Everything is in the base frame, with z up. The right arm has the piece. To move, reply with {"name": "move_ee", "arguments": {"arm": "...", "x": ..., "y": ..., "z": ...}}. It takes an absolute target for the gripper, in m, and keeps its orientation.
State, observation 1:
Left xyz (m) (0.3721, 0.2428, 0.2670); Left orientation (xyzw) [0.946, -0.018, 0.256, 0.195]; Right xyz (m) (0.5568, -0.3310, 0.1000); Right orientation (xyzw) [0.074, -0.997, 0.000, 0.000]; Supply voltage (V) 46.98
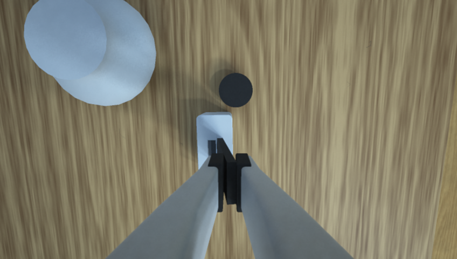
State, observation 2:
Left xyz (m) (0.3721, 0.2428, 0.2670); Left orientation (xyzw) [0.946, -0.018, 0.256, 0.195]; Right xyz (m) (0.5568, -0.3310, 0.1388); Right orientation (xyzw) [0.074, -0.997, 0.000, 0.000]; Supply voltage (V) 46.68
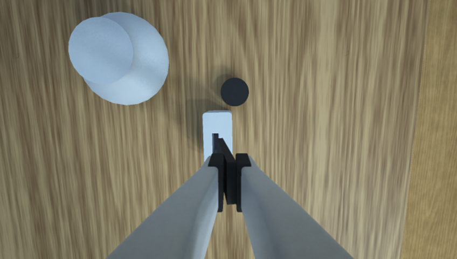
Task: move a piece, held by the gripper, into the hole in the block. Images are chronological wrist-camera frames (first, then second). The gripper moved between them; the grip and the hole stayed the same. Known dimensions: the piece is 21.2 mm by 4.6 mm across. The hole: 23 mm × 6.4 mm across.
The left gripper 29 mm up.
{"name": "move_ee", "arguments": {"arm": "left", "x": 0.3721, "y": 0.2428, "z": 0.2960}}

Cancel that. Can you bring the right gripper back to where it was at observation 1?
{"name": "move_ee", "arguments": {"arm": "right", "x": 0.5568, "y": -0.3310, "z": 0.1000}}

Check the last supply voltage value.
46.68 V
